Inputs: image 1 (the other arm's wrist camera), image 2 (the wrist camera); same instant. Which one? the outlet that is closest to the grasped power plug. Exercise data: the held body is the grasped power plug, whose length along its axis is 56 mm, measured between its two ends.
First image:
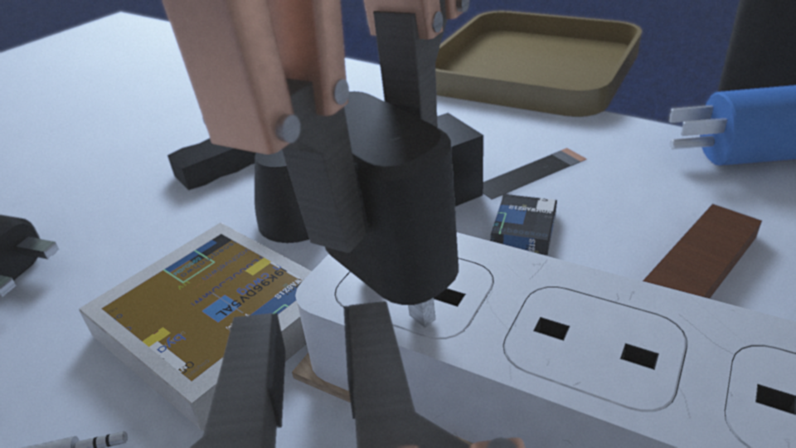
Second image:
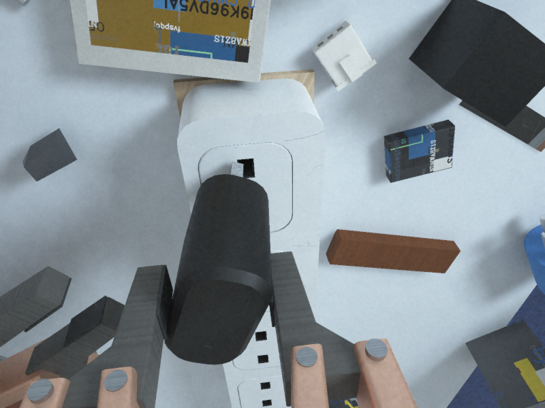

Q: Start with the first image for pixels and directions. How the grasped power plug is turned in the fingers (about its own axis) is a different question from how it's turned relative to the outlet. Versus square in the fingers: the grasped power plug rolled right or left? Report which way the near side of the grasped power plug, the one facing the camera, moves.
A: Left

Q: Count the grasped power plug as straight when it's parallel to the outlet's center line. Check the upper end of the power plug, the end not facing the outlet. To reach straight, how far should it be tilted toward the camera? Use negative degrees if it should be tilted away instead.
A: -4°

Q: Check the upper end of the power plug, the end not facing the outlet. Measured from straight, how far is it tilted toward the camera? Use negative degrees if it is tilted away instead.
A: 4°

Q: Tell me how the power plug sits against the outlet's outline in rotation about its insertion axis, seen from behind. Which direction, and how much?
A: Clockwise, 21 degrees

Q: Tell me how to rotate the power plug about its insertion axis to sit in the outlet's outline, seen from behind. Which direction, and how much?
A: Counterclockwise, 21 degrees

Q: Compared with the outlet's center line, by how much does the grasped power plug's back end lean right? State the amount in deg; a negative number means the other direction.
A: -2

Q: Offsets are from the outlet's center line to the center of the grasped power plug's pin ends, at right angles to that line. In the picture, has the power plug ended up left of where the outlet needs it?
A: Yes

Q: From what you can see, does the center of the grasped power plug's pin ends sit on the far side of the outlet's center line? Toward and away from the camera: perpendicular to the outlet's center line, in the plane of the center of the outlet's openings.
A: No
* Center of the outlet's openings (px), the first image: (414, 285)
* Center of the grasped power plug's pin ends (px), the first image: (396, 297)
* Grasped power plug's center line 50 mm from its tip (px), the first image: (371, 148)
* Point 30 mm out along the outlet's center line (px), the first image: (407, 199)
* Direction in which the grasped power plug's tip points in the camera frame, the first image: [0.11, 0.76, 0.64]
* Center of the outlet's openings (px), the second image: (248, 193)
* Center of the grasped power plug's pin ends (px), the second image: (227, 193)
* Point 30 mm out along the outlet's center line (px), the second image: (254, 250)
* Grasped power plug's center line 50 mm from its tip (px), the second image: (216, 306)
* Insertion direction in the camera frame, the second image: [-0.11, -0.62, 0.78]
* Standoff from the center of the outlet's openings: 0.9 mm
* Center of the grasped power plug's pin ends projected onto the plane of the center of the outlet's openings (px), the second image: (227, 191)
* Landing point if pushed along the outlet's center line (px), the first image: (396, 300)
